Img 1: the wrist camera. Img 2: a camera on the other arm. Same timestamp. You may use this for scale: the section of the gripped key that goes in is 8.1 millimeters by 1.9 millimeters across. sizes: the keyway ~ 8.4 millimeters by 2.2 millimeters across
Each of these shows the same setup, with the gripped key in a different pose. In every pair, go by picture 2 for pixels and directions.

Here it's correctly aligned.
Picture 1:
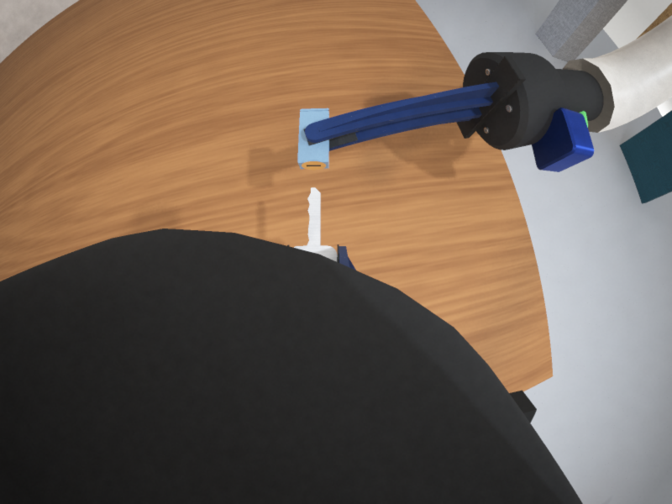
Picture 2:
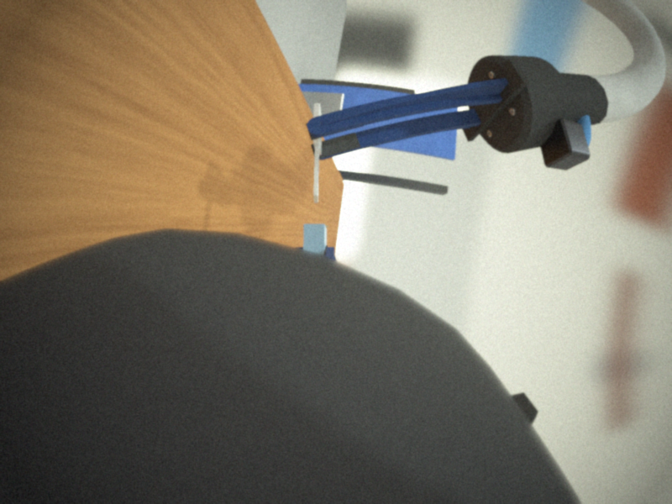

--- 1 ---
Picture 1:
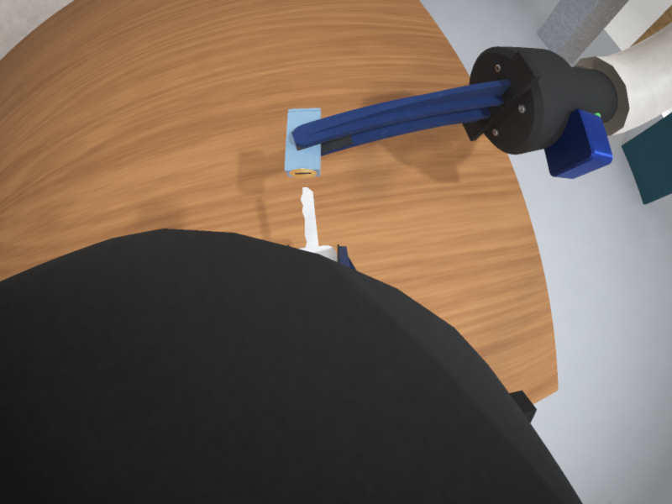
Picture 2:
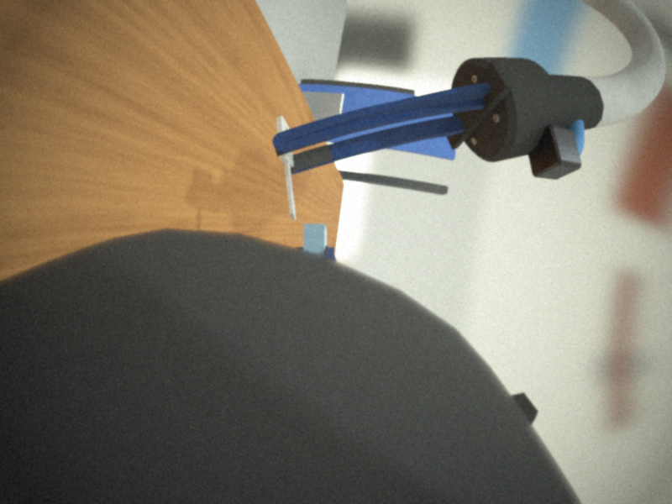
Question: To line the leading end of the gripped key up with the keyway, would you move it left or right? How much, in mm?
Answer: right, 12 mm

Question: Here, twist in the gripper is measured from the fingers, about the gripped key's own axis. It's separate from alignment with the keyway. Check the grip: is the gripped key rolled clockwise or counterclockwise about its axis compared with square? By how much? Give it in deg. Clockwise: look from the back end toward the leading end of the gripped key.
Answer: clockwise, 2.7°

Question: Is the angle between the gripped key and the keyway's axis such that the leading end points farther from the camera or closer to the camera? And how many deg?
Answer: farther, 4.9°

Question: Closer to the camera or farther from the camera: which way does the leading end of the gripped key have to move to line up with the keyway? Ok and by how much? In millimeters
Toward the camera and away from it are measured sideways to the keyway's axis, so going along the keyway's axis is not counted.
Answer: closer, 2 mm

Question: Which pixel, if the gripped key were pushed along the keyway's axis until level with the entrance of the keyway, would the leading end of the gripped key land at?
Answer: (293, 226)

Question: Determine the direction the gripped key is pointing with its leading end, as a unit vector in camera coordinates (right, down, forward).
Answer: [0.13, 0.99, 0.05]

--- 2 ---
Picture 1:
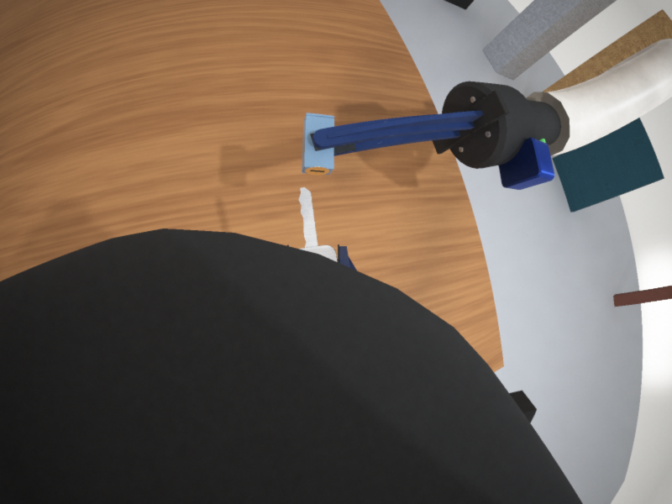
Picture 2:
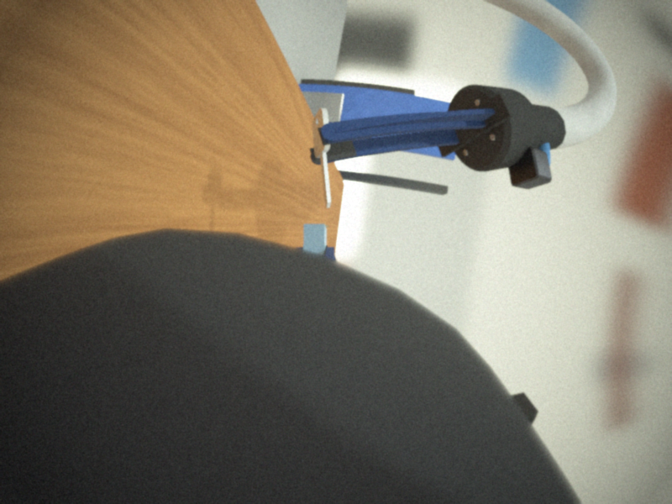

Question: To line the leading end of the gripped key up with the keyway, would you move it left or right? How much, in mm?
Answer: left, 7 mm

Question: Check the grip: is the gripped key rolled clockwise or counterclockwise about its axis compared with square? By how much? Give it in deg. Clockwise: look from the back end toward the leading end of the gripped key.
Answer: counterclockwise, 2.3°

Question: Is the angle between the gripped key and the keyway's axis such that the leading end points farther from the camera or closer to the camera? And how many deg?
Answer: farther, 8.9°

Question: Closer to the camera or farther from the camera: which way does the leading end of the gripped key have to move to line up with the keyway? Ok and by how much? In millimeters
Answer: closer, 9 mm

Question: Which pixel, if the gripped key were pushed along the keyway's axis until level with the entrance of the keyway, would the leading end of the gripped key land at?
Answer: (327, 228)

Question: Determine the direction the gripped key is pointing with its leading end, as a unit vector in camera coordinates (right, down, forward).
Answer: [0.10, 0.99, 0.11]

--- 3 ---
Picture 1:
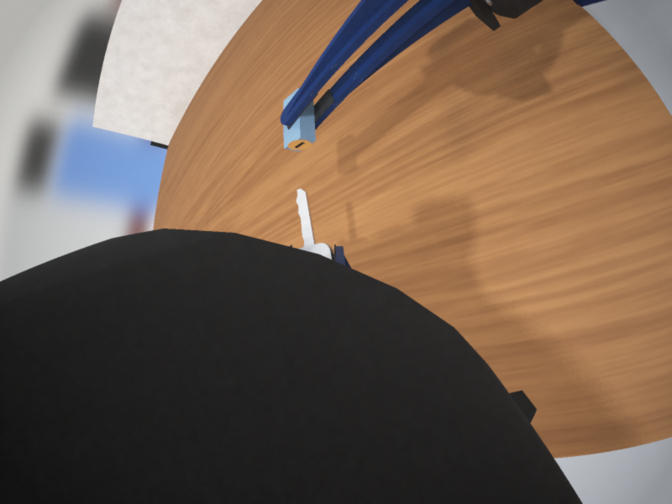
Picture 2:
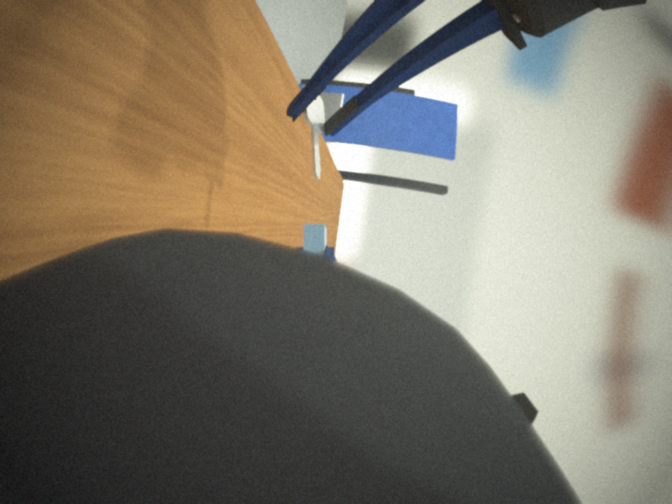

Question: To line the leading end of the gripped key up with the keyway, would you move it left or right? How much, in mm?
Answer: left, 1 mm

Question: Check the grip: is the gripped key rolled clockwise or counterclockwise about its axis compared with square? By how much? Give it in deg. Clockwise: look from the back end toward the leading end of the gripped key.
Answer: counterclockwise, 28.2°

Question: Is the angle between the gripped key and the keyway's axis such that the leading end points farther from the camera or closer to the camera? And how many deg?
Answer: farther, 3.7°

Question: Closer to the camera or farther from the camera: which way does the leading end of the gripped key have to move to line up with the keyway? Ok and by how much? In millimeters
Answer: closer, 1 mm

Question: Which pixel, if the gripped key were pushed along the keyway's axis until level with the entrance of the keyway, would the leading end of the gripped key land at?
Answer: (316, 226)

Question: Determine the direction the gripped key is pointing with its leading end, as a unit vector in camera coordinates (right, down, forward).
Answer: [0.07, 1.00, 0.02]

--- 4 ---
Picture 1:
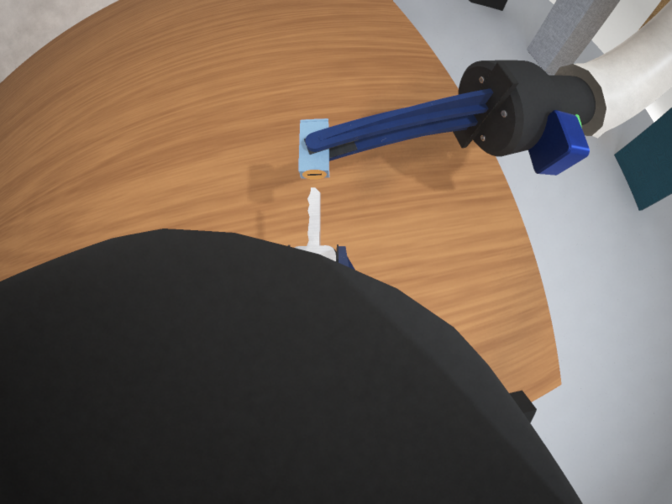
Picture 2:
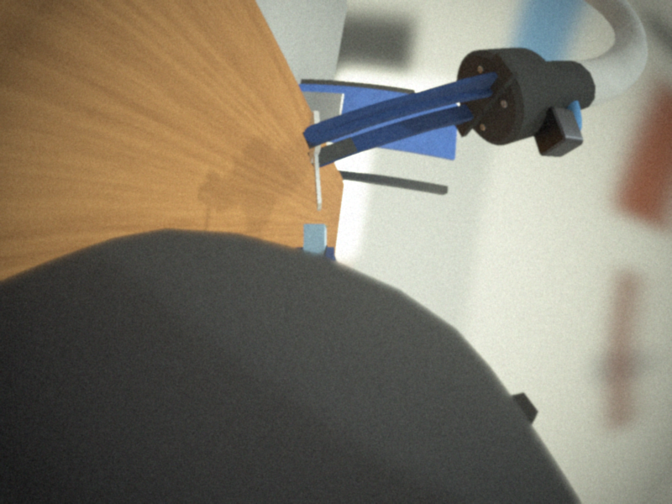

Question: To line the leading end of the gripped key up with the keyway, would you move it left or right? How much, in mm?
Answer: left, 2 mm

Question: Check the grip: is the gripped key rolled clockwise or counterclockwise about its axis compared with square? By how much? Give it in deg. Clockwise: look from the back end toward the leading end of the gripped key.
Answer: counterclockwise, 13.3°

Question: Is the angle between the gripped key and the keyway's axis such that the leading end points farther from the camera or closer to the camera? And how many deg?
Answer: closer, 1.5°

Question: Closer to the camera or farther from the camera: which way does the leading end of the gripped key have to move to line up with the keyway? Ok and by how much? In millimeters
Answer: 0 mm

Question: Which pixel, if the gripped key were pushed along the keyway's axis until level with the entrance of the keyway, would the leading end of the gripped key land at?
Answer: (318, 226)

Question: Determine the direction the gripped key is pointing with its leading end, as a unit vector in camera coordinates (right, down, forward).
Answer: [0.09, 0.99, -0.07]
